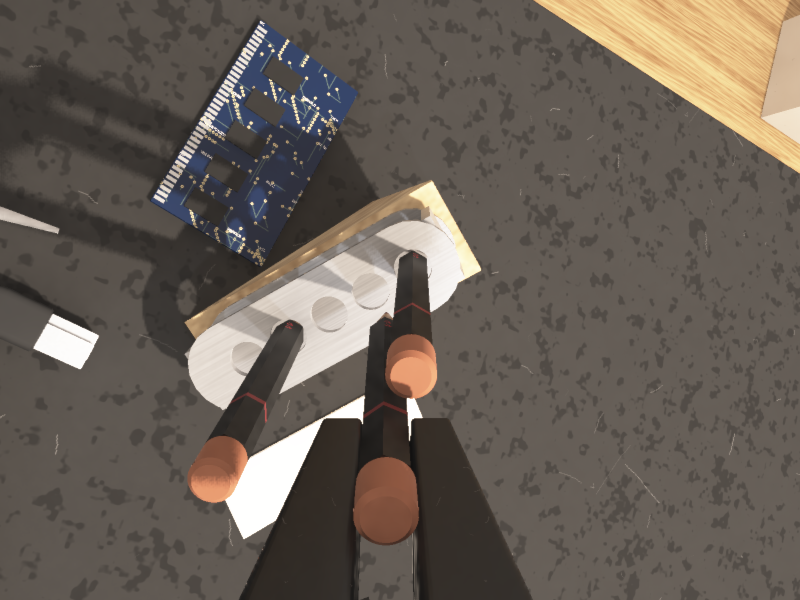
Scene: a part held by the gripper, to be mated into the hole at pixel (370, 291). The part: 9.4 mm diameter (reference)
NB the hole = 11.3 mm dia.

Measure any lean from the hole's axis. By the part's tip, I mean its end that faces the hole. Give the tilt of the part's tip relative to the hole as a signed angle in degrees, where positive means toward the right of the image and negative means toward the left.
-2°
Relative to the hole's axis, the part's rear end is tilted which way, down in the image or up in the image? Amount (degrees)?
Up, 1°
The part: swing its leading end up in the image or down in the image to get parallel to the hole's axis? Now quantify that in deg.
Up, 1°
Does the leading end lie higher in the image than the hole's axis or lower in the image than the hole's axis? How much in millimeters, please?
Lower, 4.4 mm
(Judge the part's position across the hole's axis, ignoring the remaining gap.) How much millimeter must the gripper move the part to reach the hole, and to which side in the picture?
5.0 mm to the left
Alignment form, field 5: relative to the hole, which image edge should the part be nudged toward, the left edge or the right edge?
Left edge
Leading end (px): x=386, y=313
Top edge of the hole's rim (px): x=370, y=273
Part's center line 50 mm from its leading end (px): x=386, y=370
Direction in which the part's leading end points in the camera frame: [-0.02, -0.25, 0.97]
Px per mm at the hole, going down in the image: 3.3
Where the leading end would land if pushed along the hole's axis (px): x=387, y=306
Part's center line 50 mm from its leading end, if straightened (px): x=378, y=374
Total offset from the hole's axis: 6.7 mm
